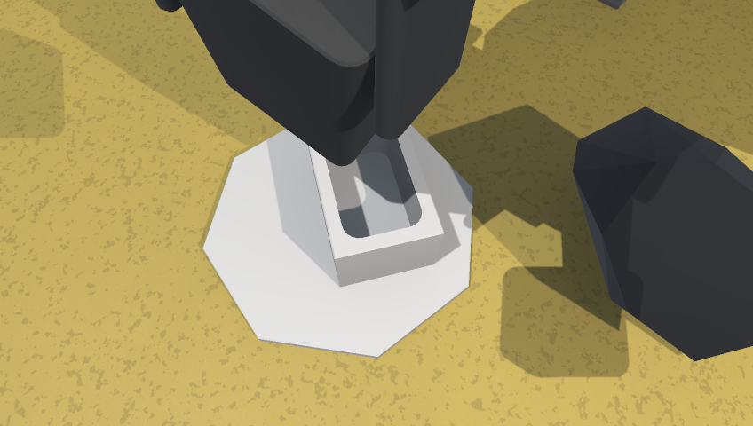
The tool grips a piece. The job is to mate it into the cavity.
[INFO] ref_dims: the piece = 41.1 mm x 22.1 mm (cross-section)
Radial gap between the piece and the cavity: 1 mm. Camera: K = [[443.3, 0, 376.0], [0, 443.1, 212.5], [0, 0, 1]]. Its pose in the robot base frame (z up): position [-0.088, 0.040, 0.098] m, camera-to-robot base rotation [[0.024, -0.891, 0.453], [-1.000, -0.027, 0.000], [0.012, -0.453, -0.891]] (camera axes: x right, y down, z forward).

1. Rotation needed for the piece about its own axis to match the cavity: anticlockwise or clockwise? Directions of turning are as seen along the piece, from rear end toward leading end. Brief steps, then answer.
Across its leading end, its midline runs from [282, 124] to [332, 64]
Matched to the cavity, that would run from [267, 101] to [346, 86]
So it's rolled about 40° anticlockwise
=> Clockwise
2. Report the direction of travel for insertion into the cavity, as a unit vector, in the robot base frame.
[0.00, 0.00, -1.00]
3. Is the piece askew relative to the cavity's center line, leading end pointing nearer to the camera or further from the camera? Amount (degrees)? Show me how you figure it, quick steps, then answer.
If it were straight, the piece would be seen about 43° from end-on
It's seen about 23° from end-on
Its rear end leans 43 - 23 = 20° nearer to the camera, so its leading end points further from the camera
=> 20° further
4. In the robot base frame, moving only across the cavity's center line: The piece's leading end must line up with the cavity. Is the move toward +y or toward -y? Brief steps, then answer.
Move to the right ≈ 15.1 mm, along [0.14, -0.99, 0.00]
Move further from the camera ≈ -8.8 mm, along [0.99, 0.14, 0.00]
y: 15.1 × -0.99 + -8.8 × 0.14 = -16.2 mm
=> -y
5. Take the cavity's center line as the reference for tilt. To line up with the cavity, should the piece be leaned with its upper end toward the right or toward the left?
Its upper end should be leaned toward the left.
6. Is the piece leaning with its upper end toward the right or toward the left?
Its upper end is leaning toward the right.
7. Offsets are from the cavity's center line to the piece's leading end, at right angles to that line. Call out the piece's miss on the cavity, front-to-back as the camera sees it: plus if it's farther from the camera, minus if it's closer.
+8.8 mm
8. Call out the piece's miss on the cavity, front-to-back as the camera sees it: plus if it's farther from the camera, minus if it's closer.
+8.8 mm
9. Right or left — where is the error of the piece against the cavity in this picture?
Left
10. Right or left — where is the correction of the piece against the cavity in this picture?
Right
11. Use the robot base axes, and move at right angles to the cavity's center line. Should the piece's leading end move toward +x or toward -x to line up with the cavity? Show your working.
Move to the right ≈ 15.1 mm, along [0.14, -0.99, 0.00]
Move further from the camera ≈ -8.8 mm, along [0.99, 0.14, 0.00]
x: 15.1 × 0.14 + -8.8 × 0.99 = -6.6 mm
=> -x
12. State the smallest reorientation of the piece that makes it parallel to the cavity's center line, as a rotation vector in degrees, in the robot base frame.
[-5, 19, 0]
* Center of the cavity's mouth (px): [368, 170]
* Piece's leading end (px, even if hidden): [307, 93]
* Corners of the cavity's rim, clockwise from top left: [316, 124], [387, 110], [426, 223], [345, 241]
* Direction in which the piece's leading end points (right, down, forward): [-0.09, 0.13, 0.99]
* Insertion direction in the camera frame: [-0.01, 0.45, 0.89]
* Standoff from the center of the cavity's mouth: 26.5 mm
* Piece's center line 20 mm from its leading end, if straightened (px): [296, 31]
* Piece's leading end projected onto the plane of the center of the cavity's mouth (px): [318, 151]
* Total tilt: 20°
